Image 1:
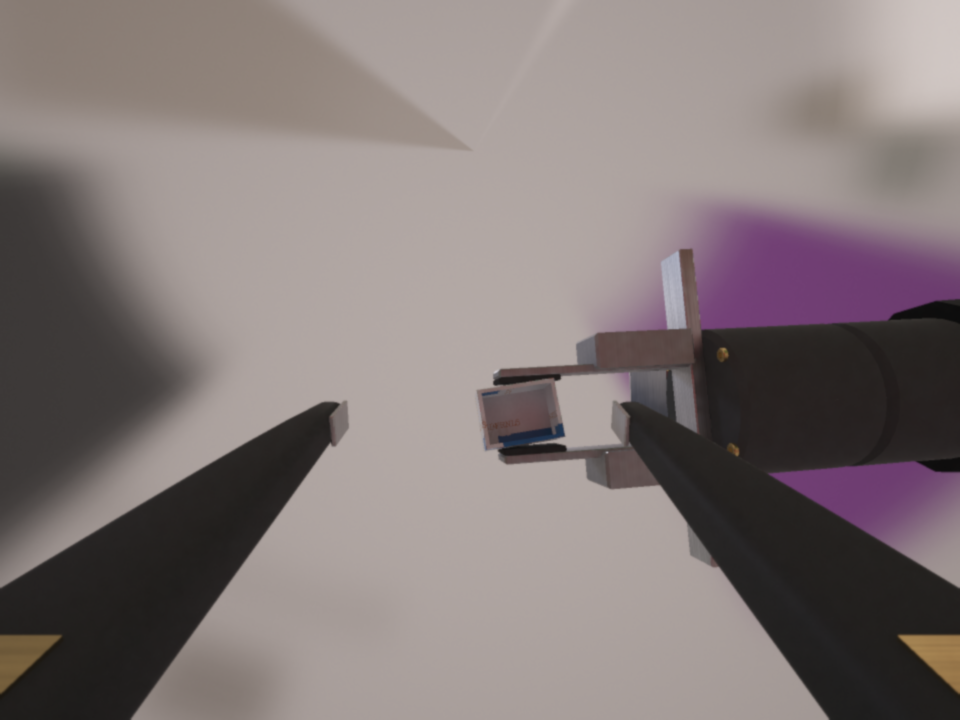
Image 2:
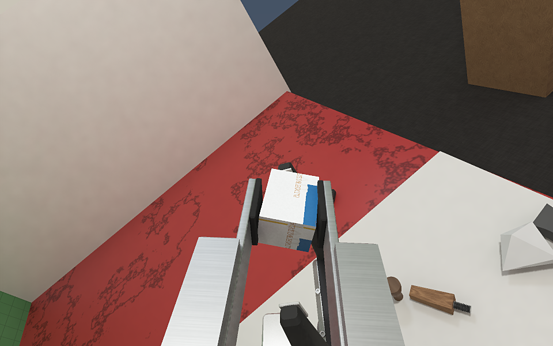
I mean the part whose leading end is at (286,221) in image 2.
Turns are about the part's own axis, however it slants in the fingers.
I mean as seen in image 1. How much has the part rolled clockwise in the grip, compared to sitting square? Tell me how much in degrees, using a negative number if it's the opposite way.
-5.3
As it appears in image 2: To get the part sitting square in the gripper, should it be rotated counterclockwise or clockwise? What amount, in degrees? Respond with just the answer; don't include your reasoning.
Counterclockwise, 5.3°
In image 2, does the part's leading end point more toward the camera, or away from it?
Away
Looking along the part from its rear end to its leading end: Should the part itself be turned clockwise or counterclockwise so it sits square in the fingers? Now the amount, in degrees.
Counterclockwise, 5.3°
